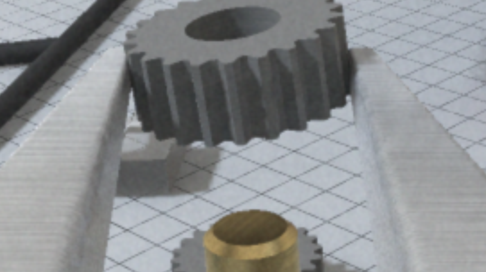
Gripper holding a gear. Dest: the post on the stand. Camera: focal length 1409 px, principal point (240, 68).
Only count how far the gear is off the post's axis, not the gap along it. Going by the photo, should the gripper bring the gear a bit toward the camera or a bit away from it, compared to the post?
A bit toward the camera, 12.6 mm.
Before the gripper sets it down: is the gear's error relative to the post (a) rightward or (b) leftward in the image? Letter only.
a
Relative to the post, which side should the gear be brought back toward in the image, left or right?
Left
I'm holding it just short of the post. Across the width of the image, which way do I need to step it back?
To the left.
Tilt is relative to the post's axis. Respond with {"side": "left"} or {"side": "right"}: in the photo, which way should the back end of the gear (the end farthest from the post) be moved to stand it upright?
{"side": "right"}
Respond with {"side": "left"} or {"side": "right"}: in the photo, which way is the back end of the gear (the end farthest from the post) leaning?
{"side": "left"}
